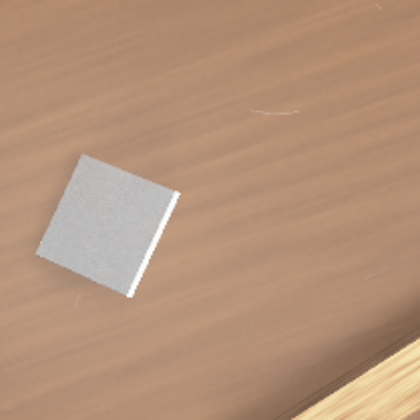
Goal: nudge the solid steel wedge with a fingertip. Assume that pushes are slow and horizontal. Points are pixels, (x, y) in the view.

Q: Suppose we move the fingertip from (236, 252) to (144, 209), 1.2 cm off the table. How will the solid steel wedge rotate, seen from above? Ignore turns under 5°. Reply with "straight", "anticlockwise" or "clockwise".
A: anticlockwise
